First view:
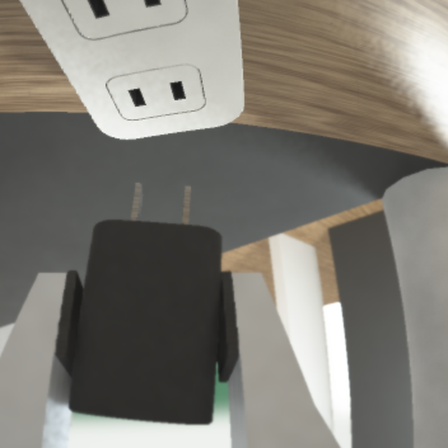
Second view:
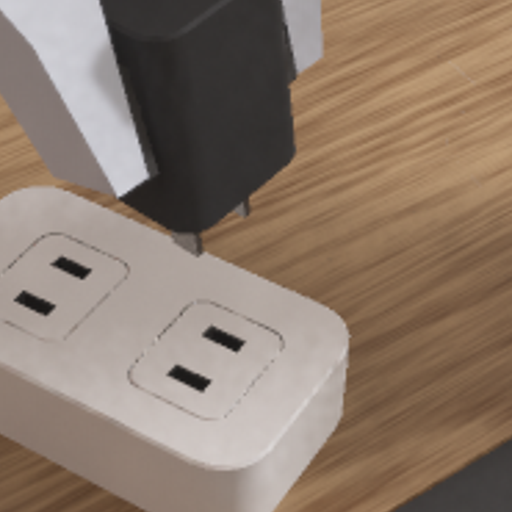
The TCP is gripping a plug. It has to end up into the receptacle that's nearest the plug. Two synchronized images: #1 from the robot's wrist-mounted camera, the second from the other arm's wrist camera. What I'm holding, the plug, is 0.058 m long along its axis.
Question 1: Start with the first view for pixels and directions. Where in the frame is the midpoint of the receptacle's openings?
[157, 94]
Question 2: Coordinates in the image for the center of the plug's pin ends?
[163, 189]
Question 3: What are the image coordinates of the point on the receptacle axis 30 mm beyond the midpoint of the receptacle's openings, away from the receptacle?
[161, 177]
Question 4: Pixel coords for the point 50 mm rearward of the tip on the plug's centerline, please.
[144, 384]
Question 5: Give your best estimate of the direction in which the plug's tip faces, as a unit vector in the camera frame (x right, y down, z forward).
[0.08, -0.94, 0.34]
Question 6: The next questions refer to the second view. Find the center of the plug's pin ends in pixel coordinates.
[212, 229]
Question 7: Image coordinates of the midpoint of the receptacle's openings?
[206, 358]
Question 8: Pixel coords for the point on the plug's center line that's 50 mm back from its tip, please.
[179, 11]
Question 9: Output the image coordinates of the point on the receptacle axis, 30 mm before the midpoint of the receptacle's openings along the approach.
[210, 245]
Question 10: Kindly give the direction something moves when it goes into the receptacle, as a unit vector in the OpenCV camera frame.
[-0.03, 0.77, 0.63]
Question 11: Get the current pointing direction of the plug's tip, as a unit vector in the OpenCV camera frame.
[0.10, 0.73, 0.67]
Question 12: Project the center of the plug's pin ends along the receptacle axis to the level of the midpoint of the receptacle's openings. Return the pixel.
[208, 356]
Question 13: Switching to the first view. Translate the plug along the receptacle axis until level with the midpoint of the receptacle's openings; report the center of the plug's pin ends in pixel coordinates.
[159, 94]
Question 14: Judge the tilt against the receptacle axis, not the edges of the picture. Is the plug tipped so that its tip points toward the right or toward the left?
Its tip points toward the right.
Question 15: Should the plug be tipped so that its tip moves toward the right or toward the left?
Its tip should move toward the left.
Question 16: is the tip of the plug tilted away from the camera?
yes
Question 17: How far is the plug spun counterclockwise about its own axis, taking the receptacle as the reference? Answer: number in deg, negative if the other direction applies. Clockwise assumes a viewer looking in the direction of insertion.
-11.2
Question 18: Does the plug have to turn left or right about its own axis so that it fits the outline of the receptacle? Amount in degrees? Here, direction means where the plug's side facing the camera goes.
Left, 11.2°
